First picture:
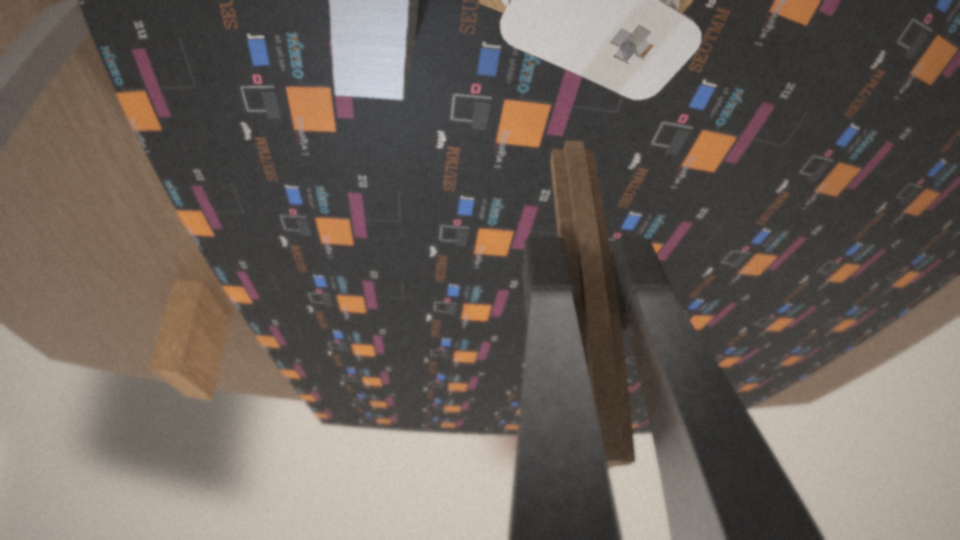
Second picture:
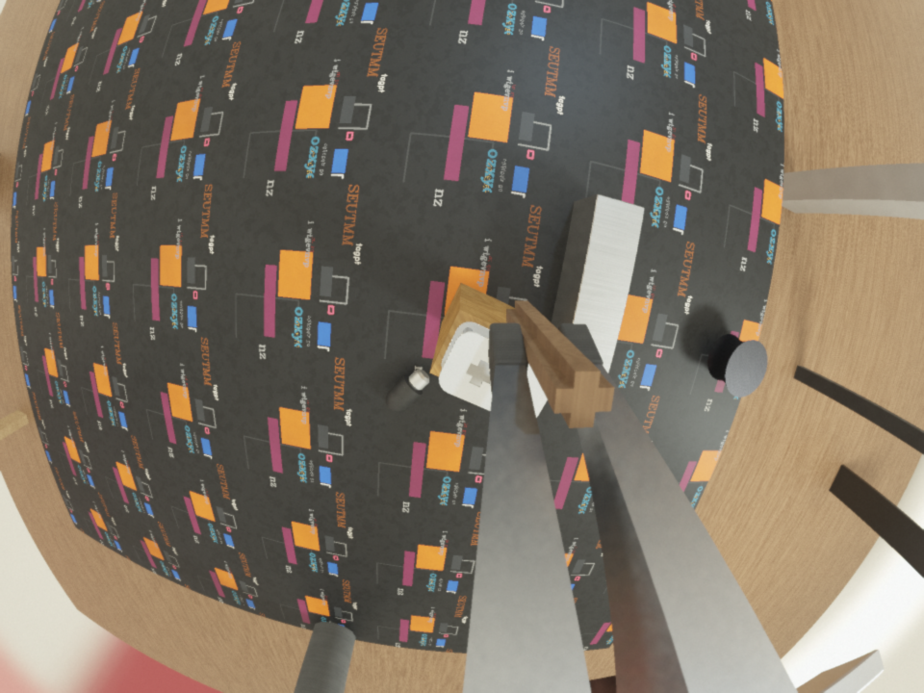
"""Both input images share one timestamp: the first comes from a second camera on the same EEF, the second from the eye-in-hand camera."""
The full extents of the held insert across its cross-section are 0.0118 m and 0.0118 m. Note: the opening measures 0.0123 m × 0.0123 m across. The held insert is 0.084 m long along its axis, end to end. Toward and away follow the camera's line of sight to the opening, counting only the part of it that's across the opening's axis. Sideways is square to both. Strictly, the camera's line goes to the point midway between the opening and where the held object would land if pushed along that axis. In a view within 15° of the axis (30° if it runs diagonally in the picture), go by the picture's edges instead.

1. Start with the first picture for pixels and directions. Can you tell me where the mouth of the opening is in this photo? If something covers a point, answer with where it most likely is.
(633, 44)

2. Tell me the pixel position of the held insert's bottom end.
(571, 155)

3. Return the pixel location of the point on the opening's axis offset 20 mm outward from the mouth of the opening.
(650, 90)

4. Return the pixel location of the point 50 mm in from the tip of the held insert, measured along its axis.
(591, 314)

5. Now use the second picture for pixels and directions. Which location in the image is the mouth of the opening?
(480, 373)

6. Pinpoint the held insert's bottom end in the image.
(520, 315)

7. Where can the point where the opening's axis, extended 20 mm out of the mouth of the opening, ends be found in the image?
(482, 390)

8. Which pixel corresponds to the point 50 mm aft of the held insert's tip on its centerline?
(547, 350)

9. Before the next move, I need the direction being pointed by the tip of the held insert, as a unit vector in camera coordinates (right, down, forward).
[0.00, -0.27, 0.96]

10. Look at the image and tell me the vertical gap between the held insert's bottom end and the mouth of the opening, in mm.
14.2 mm

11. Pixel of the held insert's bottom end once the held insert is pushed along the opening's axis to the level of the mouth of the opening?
(515, 308)

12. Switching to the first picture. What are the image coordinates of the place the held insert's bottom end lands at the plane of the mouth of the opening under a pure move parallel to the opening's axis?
(566, 122)

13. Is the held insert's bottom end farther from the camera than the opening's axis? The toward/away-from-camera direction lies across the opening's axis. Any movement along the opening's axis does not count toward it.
yes

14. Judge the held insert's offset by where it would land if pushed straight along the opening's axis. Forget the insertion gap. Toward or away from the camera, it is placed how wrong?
Too far away from the camera

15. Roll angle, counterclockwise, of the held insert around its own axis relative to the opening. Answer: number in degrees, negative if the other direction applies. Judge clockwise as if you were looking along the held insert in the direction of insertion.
25.2

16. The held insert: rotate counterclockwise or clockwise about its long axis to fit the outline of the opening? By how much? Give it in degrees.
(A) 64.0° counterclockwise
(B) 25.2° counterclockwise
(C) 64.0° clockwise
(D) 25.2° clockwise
D

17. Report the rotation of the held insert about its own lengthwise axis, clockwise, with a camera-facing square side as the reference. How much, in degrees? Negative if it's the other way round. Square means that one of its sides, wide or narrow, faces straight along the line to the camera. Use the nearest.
13.2
